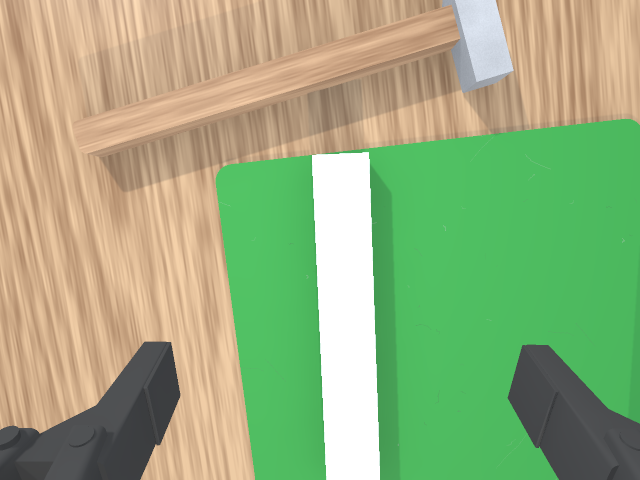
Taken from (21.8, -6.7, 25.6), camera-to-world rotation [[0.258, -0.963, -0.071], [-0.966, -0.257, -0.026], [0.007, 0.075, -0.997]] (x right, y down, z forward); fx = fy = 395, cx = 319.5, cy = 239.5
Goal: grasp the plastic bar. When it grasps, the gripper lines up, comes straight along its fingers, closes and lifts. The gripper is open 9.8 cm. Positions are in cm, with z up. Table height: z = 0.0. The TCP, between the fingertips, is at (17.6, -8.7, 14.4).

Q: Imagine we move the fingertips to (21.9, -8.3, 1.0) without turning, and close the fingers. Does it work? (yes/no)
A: yes
